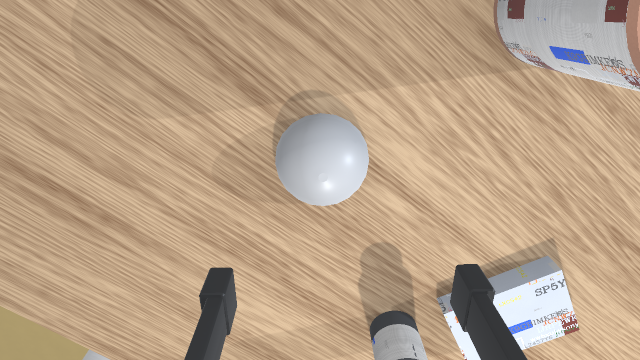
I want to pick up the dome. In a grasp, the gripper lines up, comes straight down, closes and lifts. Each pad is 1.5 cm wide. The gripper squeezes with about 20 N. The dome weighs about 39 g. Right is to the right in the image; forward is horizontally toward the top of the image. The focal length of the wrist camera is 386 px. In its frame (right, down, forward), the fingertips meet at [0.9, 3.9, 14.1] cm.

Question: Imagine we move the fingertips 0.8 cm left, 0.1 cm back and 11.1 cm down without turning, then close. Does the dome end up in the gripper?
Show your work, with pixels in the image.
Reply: Open fingertips: [256, 173] and [381, 171]
Their height above the table: 2.0 cm
Way in: clear.
The fingers overlap it by 1.1 cm from their tips.
They meet a corner or a slope.
That's too steep for friction to hold.
Answer: No.

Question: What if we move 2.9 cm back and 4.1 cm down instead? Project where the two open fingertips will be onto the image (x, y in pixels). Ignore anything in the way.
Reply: [256, 280] and [417, 277]
